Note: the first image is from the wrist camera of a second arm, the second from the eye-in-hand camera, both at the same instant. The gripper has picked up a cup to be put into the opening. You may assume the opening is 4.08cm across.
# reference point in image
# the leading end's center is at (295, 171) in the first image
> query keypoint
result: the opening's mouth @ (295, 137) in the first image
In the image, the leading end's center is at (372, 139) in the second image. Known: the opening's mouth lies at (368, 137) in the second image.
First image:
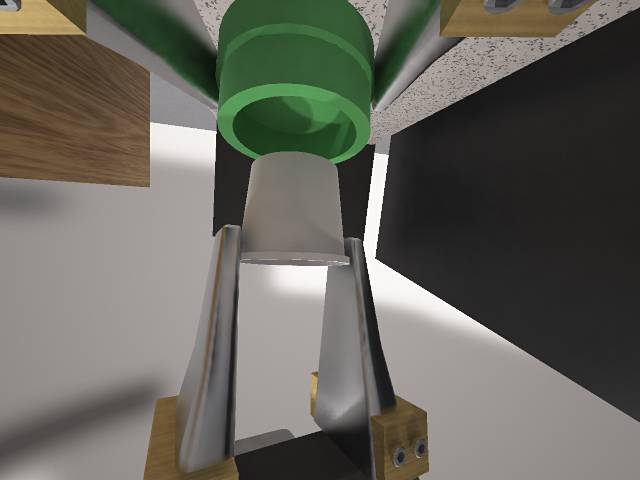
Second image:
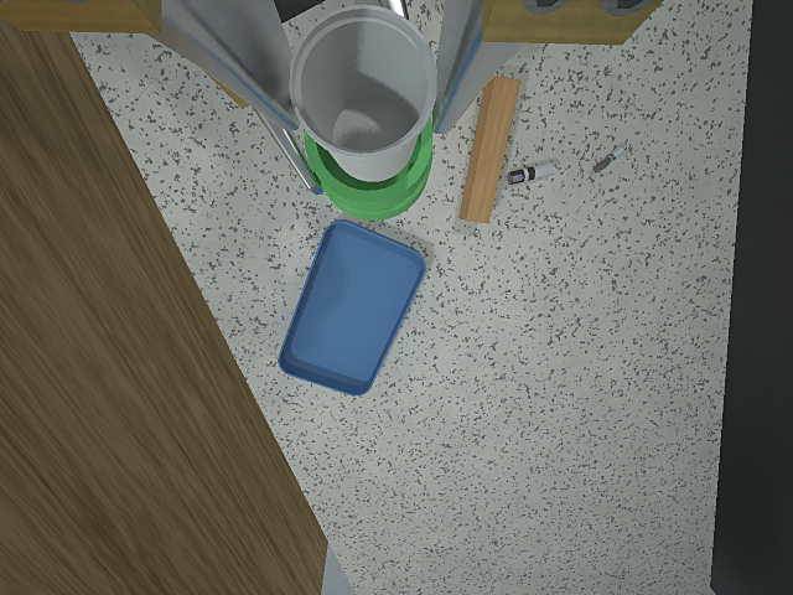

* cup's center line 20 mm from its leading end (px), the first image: (293, 227)
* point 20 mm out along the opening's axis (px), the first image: (293, 194)
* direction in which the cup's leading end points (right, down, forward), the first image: [0.02, -0.99, 0.14]
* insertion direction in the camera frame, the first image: [0.02, -0.99, 0.14]
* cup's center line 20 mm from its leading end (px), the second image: (367, 108)
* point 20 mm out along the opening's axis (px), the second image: (363, 108)
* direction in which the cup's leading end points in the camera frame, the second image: [0.00, -0.03, 1.00]
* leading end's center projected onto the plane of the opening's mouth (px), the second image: (374, 150)
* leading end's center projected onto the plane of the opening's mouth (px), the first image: (296, 145)

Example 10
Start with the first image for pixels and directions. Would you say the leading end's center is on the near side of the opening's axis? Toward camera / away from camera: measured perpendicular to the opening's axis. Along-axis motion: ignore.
no

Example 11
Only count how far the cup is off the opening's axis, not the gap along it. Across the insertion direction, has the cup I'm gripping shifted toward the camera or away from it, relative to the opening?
It has shifted away from the camera.

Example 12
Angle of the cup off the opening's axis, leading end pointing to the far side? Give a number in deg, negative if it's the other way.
0
